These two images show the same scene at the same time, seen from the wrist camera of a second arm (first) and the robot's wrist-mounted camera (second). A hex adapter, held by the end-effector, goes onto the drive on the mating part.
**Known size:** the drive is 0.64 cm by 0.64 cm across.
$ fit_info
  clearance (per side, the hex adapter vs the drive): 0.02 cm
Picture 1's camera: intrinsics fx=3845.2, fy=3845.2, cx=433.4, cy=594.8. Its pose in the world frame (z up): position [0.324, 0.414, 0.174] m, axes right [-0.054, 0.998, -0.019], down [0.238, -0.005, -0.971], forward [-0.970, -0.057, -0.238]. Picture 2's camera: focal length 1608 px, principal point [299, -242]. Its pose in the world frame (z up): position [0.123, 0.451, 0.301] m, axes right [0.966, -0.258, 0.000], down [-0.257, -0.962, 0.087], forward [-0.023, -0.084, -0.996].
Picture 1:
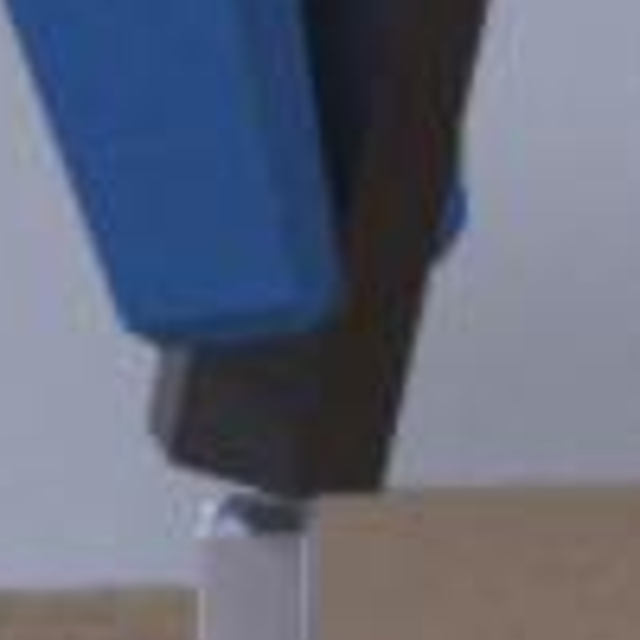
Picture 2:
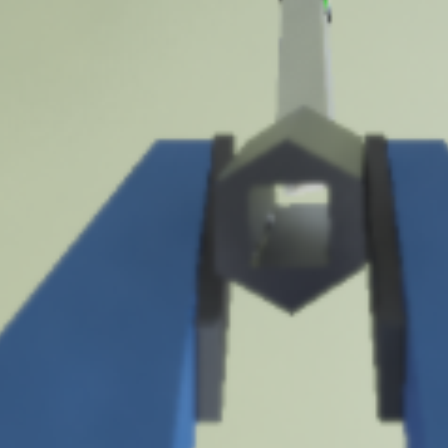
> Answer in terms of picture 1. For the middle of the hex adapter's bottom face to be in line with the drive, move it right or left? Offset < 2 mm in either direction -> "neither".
neither
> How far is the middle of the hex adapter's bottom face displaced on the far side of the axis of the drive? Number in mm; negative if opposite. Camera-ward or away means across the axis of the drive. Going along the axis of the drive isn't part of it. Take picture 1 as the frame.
0.0
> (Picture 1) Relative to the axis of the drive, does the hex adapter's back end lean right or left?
Right
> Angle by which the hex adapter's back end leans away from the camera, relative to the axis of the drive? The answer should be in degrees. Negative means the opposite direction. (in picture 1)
-2.7
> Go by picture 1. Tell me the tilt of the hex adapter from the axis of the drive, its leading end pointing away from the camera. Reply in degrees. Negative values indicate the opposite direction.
2.7
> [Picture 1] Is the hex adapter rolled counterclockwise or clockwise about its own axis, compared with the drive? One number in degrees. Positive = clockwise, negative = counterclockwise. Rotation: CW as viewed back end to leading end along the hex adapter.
10.2
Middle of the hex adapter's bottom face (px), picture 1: [262, 463]
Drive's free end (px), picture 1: [257, 499]
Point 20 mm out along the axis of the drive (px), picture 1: [246, 152]
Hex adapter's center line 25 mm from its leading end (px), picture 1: [351, 37]
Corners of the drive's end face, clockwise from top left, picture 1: [219, 490], [307, 490], [295, 509], [205, 509]
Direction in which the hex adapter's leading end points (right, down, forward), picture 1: [-0.21, 0.94, 0.27]
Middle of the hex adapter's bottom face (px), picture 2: [305, 172]
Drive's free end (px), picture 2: [307, 168]
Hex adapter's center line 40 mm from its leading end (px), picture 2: [289, 224]
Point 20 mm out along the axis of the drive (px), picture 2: [307, 237]
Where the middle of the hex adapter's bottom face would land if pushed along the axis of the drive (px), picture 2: [305, 165]
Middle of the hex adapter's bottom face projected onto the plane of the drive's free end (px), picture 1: [263, 499]
